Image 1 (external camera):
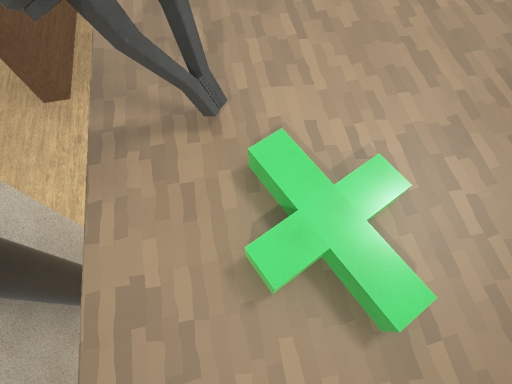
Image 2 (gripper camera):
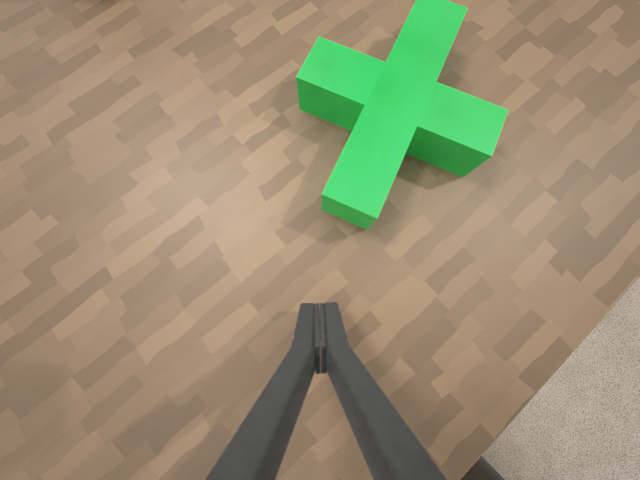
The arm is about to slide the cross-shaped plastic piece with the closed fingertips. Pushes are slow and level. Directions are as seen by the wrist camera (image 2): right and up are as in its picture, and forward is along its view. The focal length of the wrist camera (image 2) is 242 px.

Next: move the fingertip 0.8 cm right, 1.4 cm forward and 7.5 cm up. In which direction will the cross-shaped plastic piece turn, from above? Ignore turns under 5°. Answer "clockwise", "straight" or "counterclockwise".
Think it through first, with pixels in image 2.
The push goes from [319, 315] to [334, 168].
In image 2, it goes mostly up.
The center of mass is at [393, 109].
The push's line passes left of the center of mass.
Pushing up, left of the center of mass, turns it clockwise.
Answer: clockwise
